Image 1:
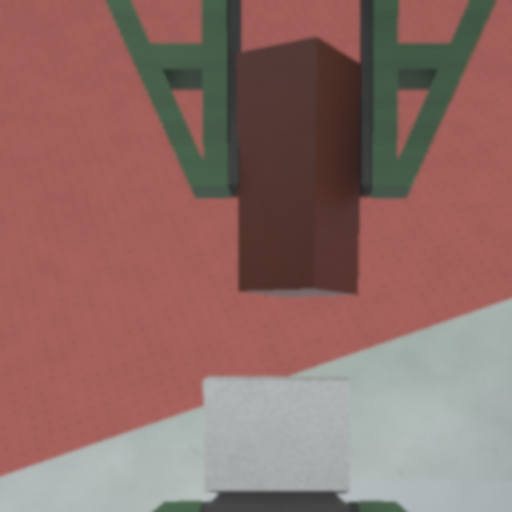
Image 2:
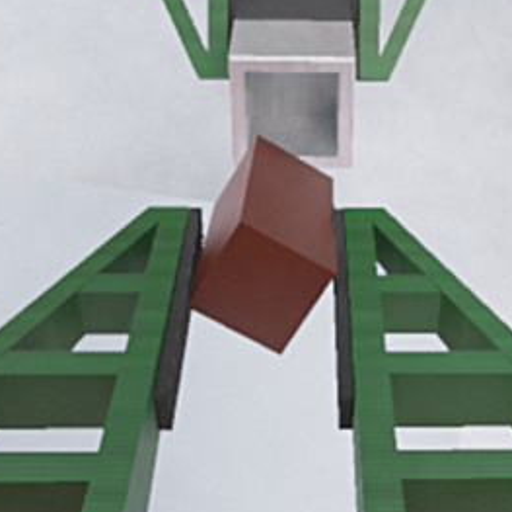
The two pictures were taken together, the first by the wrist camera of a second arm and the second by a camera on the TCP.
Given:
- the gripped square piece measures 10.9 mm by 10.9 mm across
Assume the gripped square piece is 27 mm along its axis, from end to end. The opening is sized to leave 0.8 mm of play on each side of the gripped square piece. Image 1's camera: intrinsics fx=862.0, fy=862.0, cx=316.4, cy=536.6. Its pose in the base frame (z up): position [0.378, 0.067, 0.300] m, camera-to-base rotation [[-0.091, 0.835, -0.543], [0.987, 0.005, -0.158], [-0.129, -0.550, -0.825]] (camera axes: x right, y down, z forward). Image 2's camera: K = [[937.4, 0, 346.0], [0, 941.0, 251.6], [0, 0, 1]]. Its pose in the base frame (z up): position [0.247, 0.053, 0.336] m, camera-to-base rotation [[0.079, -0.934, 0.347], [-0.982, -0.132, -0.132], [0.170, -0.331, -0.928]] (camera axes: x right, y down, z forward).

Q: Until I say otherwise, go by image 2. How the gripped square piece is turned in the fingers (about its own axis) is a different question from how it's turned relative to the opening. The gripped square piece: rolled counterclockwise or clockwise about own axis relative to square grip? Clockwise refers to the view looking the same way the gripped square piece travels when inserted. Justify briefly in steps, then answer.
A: Across its leading end, its midline runs from (235, 170) to (310, 212)
Square in the fingers, that would run from (229, 191) to (317, 192)
So it's rolled about 31° clockwise
So: Clockwise
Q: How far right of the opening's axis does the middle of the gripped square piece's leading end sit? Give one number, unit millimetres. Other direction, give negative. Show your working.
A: Leading end at (273, 191), opening at (292, 115)
Gap along the axis ≈ 12.3 mm
Pushed straight in, it lands at (276, 144)
Its miss has a component of 15.0 px left
Scale that way ≈ 7.48 px/mm
Offset = 15.0 / 7.48 = 2.0 mm
So: -2.0
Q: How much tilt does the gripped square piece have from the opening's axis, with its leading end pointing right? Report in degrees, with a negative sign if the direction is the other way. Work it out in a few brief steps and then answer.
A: Leading end at (273, 191)
20 mm back along its center line: (264, 260)
If it were straight, that would be at (267, 289)
The difference has a component of 3.9 px left
At about 9.45 px/mm, that's 3.9 / 9.45 = 0.4 mm
Its tail end leans asin(0.4 / 20) = 1° that way, so its leading end points right
So: 1
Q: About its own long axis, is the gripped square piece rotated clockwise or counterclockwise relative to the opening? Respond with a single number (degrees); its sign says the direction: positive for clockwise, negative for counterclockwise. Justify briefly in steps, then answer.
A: Across its leading end, its midline runs from (235, 170) to (310, 212)
Matched to the opening, that would run from (229, 191) to (317, 192)
So it's rolled about 31° clockwise
So: 31
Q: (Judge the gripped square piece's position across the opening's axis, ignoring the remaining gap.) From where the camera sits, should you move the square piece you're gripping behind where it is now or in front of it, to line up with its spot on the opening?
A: In front
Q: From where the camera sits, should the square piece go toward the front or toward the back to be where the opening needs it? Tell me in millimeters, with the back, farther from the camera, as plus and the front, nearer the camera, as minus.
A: -4.4 mm
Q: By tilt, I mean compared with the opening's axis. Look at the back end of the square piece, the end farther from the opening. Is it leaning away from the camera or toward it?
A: Toward it
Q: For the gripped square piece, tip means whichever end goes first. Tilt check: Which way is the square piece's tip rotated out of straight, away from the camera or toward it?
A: The tip is rotated 10° away from the camera.
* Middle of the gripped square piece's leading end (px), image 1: (299, 293)
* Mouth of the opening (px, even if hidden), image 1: (280, 387)
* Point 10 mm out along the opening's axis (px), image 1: (280, 303)
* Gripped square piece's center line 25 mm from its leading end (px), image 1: (300, 75)
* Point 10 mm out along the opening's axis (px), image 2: (291, 152)
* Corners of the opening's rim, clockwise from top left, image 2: (244, 71), (340, 72), (338, 157), (247, 156)
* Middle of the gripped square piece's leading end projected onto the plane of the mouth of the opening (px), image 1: (299, 392)
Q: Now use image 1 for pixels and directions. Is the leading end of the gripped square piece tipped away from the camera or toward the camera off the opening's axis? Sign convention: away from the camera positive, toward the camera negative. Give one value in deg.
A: 10
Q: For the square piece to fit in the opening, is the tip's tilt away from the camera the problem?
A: Yes
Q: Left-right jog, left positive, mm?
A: 2.4 mm
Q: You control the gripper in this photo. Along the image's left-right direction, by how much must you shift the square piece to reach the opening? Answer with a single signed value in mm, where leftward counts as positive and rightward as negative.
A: +2.4 mm
